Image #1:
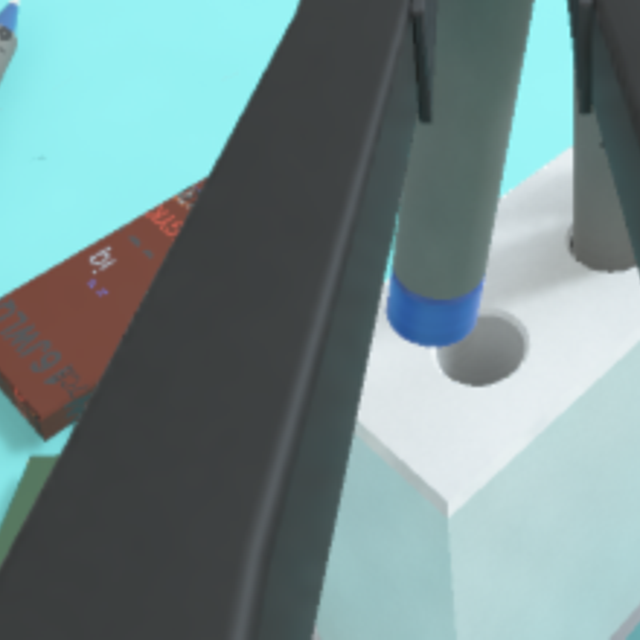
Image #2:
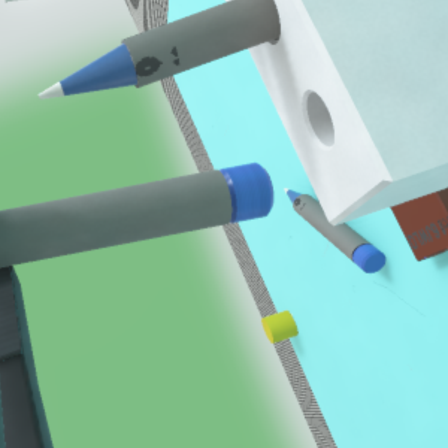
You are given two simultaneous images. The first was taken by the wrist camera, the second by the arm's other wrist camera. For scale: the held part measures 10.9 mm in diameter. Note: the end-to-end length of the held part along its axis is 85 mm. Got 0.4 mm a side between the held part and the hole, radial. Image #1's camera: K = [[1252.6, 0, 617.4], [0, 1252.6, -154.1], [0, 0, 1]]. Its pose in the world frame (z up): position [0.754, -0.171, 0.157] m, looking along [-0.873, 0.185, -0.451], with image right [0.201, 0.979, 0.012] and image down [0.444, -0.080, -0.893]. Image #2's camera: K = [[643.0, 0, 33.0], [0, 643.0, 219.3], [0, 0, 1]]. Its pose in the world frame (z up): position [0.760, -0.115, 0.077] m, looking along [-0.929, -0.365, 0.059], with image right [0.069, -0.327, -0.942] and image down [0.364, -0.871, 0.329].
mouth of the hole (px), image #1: (480, 345)
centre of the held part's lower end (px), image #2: (264, 188)
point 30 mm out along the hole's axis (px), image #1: (471, 169)
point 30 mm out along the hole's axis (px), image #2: (176, 170)
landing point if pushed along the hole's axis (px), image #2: (345, 160)
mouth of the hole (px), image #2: (317, 120)
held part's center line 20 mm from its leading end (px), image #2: (163, 208)
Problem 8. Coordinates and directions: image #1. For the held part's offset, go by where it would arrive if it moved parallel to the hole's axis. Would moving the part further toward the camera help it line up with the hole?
No
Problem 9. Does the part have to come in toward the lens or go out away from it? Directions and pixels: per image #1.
out
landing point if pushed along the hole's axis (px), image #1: (438, 411)
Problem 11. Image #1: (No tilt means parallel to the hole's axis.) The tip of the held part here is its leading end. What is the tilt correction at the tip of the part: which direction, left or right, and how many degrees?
Right, 10°
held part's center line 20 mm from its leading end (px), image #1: (451, 187)
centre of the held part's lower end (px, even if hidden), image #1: (431, 316)
